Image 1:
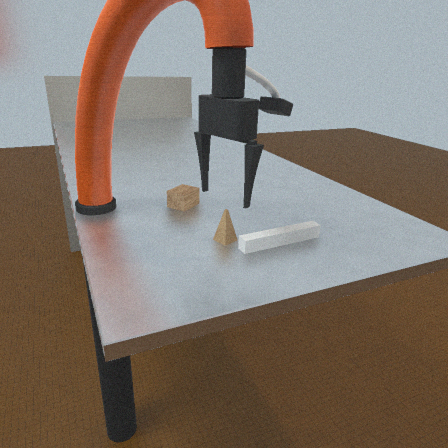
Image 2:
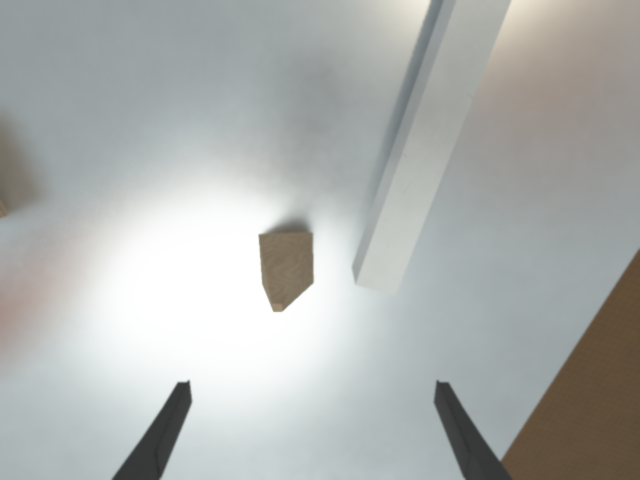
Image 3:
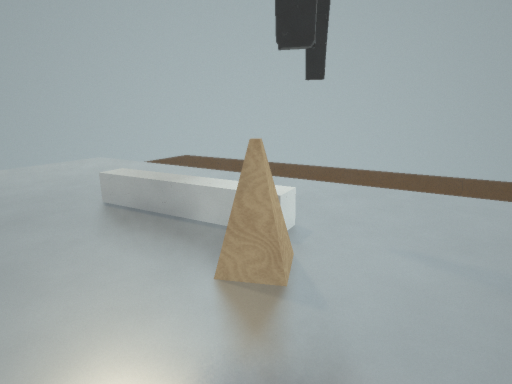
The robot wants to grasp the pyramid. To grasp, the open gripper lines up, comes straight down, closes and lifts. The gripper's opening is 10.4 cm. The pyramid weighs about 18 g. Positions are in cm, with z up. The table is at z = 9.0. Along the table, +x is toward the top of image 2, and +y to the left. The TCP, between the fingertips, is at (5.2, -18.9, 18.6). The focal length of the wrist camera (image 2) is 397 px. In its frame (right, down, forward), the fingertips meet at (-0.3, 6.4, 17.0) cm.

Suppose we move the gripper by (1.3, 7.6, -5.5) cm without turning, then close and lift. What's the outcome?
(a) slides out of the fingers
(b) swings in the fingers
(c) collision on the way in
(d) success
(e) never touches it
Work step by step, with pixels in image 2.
Open fingertips: (78, 303) and (270, 304)
Their height above the table: 4.2 cm
Way in: a finger hits the pyramid at (271, 308).
Answer: c

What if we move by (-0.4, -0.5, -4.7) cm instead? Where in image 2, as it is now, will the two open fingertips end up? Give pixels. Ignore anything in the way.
(226, 337) and (418, 338)

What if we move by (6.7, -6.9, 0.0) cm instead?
(359, 240) and (635, 242)

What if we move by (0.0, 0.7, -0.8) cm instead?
(181, 378) and (414, 379)

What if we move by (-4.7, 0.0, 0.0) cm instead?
(202, 474) and (425, 473)

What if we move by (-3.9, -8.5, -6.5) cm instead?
(368, 368) and (536, 369)

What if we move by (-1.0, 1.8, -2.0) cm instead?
(168, 379) and (384, 379)

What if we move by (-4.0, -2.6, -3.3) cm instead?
(265, 409) and (458, 409)

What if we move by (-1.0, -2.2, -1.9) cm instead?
(251, 380) and (467, 381)
